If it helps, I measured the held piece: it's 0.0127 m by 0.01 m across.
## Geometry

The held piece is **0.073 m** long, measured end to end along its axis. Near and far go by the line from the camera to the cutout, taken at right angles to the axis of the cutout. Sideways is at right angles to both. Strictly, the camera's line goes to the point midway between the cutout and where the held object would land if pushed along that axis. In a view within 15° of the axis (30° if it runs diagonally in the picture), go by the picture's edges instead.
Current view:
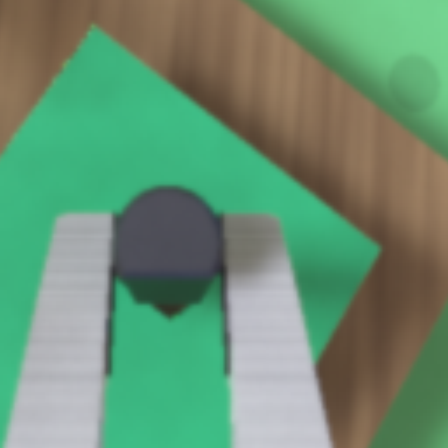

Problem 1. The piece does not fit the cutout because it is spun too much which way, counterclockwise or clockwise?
counterclockwise
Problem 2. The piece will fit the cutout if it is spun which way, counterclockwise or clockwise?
clockwise
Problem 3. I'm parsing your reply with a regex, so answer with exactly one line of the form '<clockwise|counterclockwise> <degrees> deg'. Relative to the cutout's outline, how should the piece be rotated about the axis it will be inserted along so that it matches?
clockwise 34.7 deg
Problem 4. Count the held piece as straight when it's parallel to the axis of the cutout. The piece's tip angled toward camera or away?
away
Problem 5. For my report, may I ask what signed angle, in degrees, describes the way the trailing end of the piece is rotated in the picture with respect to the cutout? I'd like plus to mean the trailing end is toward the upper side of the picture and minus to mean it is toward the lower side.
+2.8°
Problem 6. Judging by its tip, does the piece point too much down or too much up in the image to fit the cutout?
down
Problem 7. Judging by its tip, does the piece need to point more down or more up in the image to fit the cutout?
up
